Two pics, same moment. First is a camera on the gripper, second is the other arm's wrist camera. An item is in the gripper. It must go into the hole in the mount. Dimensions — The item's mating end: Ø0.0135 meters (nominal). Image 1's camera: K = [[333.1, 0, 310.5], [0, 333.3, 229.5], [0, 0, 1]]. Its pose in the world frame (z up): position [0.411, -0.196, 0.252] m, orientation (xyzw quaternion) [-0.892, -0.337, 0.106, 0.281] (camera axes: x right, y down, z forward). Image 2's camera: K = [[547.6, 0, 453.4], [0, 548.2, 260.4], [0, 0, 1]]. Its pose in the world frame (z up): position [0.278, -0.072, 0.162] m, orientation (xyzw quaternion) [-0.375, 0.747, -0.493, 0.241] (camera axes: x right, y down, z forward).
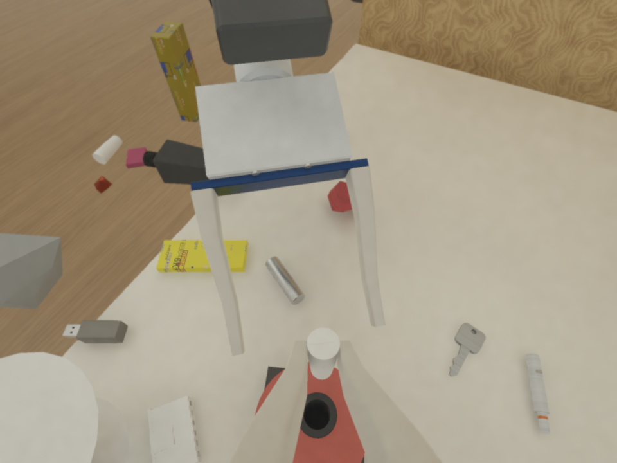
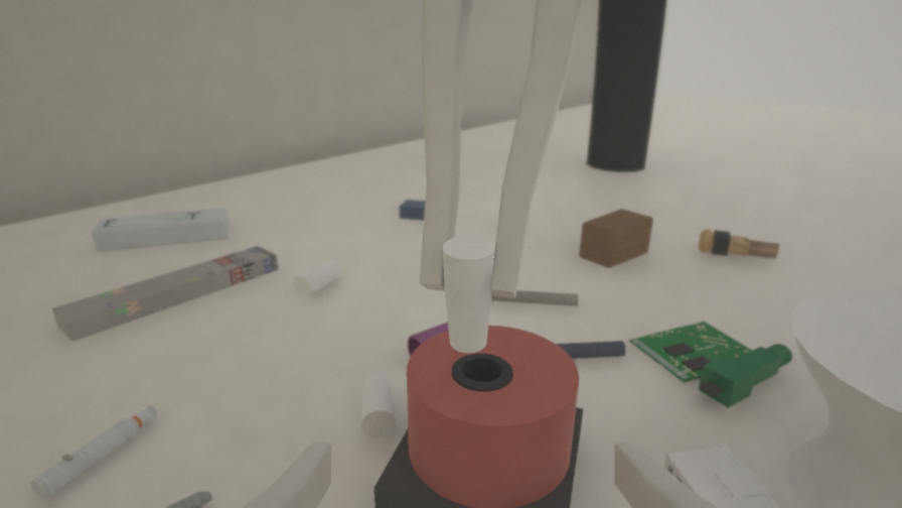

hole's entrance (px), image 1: (317, 414)
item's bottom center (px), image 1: (321, 368)
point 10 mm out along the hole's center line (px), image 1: (317, 411)
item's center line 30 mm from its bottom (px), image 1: (323, 345)
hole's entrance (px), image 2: (482, 369)
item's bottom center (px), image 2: (468, 341)
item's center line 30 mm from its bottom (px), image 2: (468, 254)
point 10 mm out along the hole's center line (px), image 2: (483, 345)
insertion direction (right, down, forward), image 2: [-0.01, 0.92, 0.40]
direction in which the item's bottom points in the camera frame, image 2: [0.01, 0.88, 0.48]
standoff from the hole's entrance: 22.2 mm
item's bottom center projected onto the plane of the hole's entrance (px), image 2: (466, 401)
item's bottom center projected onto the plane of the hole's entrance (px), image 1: (320, 377)
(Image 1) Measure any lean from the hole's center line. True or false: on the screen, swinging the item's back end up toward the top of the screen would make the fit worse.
True
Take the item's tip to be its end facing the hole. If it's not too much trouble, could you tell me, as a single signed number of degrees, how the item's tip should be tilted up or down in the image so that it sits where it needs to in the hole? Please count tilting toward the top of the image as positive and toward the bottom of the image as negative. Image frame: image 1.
+6°
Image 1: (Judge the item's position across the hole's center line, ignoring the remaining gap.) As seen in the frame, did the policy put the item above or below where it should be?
Above
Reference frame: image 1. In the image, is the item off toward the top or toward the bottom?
Top
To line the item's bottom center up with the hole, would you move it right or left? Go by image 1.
left
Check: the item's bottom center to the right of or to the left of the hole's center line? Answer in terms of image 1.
right
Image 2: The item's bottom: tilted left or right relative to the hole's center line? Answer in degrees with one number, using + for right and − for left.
+1
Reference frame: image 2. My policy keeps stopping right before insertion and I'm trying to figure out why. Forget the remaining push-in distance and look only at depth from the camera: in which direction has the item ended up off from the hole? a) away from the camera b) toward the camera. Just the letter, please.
b
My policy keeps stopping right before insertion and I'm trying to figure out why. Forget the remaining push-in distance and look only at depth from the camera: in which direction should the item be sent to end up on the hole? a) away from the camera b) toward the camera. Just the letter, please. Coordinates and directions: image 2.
a
